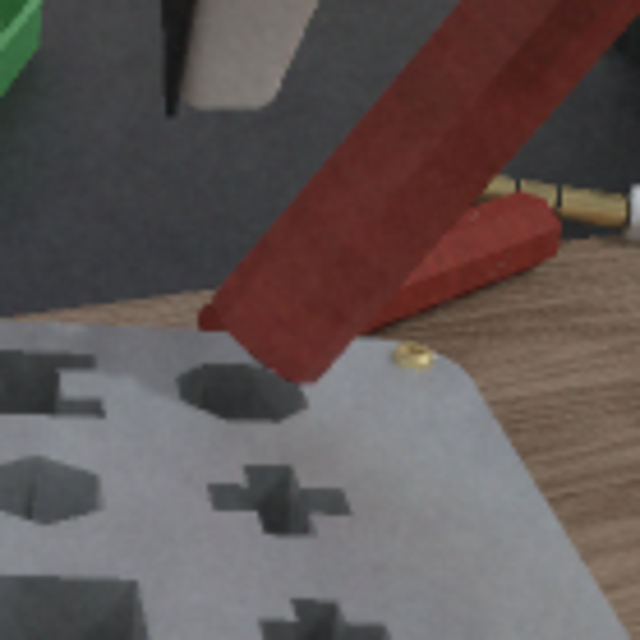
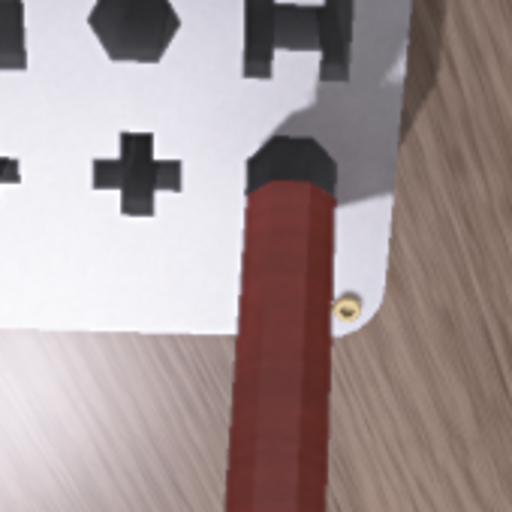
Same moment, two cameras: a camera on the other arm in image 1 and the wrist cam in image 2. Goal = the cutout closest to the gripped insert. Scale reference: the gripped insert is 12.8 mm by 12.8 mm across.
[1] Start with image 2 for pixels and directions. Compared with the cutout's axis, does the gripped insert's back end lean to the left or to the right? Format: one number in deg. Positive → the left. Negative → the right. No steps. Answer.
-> +4

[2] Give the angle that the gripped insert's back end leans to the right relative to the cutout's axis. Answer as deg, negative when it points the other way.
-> -4

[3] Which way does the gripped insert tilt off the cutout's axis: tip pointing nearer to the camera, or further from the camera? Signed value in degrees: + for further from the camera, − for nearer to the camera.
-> -32

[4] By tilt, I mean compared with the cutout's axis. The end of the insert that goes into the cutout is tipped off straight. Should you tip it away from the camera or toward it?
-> away

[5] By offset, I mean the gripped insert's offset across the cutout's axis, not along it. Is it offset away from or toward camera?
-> Away

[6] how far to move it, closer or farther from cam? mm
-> closer, 1.5 mm

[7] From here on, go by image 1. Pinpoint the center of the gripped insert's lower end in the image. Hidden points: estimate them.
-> [261, 343]

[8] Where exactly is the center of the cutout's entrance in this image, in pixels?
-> [241, 391]

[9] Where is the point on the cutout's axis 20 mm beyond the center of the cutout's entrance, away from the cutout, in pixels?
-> [263, 212]

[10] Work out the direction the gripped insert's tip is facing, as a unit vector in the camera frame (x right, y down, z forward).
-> [-0.60, 0.76, 0.25]

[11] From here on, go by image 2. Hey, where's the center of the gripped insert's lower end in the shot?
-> [291, 205]

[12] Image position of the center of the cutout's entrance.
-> [290, 180]

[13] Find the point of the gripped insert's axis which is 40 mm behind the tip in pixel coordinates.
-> [278, 467]

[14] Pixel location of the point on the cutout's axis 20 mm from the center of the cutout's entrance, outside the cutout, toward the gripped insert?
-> [293, 240]

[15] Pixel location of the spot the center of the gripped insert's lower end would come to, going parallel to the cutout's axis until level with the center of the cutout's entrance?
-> [290, 189]

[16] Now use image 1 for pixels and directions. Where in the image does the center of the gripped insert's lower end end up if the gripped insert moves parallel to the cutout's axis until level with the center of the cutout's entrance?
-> [255, 392]

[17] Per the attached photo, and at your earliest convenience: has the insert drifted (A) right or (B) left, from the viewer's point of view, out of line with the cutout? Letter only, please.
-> A

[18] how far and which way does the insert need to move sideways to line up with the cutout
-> 1.4 mm left
